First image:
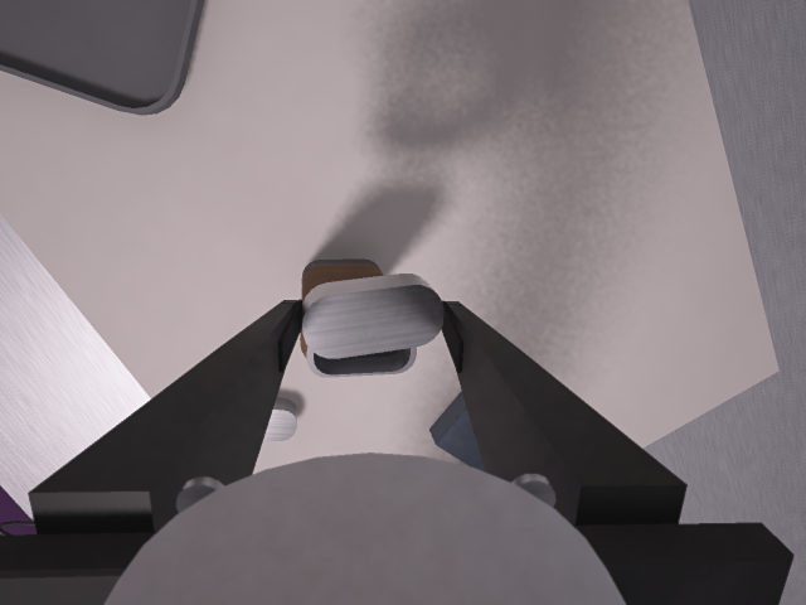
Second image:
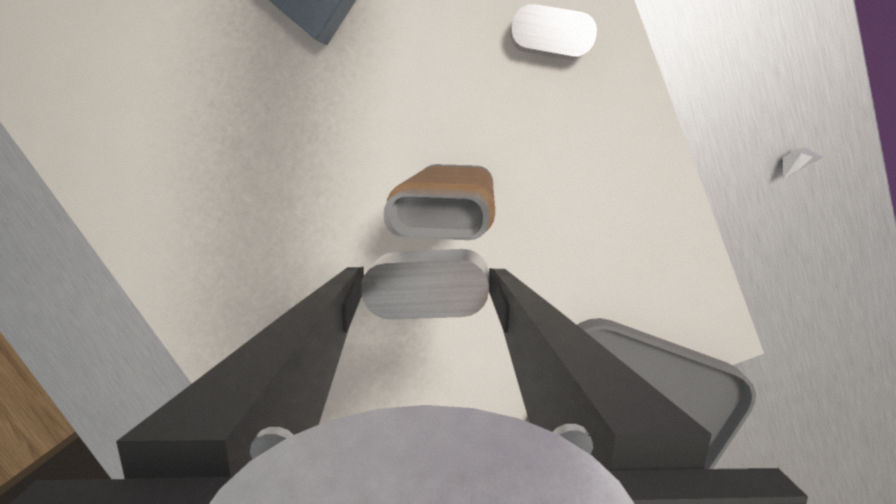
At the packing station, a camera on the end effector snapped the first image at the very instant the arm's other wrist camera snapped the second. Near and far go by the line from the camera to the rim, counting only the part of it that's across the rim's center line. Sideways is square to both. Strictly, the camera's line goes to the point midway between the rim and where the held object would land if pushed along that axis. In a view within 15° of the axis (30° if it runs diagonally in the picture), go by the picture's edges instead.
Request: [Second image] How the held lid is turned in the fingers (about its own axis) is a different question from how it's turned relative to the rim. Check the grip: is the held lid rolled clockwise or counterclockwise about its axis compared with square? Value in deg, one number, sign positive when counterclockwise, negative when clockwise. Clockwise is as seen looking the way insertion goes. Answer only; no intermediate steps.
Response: 6
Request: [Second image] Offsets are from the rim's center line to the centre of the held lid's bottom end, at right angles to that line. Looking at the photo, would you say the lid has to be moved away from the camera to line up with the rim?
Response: No
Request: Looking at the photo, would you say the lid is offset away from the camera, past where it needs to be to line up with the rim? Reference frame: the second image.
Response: Yes
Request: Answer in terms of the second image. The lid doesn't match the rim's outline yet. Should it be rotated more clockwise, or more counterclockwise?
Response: It should be rotated more clockwise.
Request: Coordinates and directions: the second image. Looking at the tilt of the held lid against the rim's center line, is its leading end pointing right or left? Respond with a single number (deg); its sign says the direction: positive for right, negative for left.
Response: 1
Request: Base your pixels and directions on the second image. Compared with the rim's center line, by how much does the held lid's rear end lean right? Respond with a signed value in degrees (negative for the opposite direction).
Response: -1
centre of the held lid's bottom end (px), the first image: (368, 307)
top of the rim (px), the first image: (362, 354)
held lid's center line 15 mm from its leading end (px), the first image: (374, 321)
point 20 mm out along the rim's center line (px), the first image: (369, 377)
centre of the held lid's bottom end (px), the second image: (429, 276)
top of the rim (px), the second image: (436, 217)
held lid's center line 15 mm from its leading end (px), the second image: (424, 289)
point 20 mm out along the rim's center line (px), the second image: (429, 227)
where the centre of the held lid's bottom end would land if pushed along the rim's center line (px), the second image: (432, 269)
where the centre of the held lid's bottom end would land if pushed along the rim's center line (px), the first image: (366, 299)
